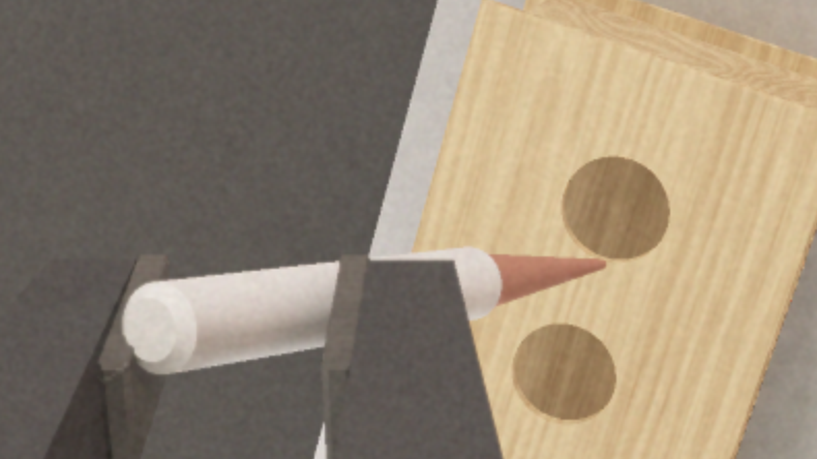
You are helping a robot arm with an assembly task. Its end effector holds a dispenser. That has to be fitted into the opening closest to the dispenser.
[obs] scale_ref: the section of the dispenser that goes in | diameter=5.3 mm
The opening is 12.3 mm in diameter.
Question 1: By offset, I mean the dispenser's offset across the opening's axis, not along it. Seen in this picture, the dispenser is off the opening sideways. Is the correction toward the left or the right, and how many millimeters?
Toward the left, 2.6 mm

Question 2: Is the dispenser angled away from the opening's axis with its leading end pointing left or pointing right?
Right

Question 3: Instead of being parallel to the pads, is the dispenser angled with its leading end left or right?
Right

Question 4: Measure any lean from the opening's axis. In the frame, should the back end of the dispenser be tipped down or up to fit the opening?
down

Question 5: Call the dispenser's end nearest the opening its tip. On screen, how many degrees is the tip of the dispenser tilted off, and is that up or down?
10°, down
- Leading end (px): (601, 264)
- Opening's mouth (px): (615, 210)
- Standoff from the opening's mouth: 20.9 mm
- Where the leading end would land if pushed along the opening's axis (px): (638, 214)
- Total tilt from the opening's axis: 18°
